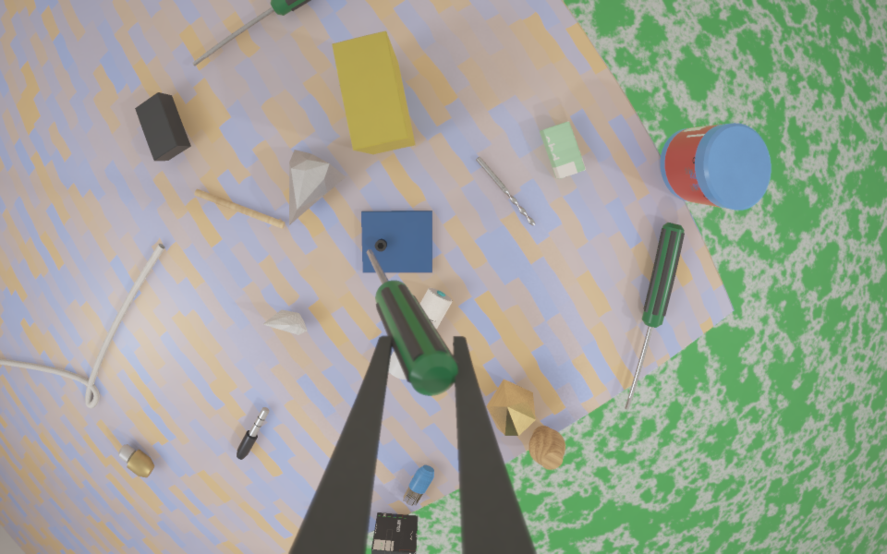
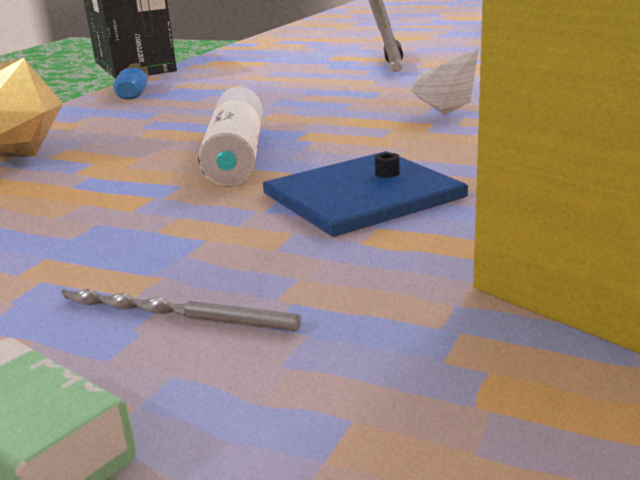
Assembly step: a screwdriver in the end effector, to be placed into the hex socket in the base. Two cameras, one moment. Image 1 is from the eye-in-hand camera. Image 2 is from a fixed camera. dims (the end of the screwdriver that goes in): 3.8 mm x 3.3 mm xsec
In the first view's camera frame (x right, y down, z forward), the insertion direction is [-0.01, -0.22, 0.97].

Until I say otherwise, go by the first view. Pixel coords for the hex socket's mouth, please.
[380, 245]
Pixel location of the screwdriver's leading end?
[369, 251]
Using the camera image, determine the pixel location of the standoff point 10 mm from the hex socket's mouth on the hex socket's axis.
[378, 248]
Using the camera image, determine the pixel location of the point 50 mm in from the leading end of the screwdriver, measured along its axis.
[384, 280]
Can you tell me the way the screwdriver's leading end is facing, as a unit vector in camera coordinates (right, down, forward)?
[-0.29, -0.33, 0.90]
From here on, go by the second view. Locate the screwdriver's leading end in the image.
[395, 60]
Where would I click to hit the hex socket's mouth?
[387, 156]
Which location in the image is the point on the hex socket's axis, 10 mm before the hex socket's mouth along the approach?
[386, 124]
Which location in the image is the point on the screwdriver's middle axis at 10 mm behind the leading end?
[384, 27]
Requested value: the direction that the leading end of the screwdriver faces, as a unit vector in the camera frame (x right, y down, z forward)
[0.36, 0.83, 0.42]
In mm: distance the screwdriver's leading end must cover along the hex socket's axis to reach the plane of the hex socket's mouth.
29.1 mm
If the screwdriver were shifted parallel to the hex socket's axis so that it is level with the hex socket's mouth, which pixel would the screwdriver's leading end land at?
[397, 155]
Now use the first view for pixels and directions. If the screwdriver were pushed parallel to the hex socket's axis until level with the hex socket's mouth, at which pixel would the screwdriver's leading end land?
[375, 244]
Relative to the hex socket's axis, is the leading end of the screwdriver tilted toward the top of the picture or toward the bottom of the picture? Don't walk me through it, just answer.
Up
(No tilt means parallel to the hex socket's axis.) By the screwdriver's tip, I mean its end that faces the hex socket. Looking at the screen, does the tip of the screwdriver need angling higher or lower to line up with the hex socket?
Lower
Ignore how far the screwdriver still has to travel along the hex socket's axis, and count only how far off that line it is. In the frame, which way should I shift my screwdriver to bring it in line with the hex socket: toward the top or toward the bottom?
bottom
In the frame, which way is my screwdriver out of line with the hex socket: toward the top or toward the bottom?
top
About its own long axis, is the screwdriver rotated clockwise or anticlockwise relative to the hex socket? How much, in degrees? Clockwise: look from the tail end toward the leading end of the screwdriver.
Can't tell exactly from this view: probably between 12 deg clockwise and 18 deg anticlockwise. A closer look or another angle would help.
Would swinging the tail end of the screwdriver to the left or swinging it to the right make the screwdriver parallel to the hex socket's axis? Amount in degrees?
Left, 16 deg
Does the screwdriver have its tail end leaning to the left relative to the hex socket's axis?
No
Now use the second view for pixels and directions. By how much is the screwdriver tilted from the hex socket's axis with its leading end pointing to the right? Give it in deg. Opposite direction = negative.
17
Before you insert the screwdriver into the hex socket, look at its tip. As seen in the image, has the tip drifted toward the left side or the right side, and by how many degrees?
The right side, 17 degrees
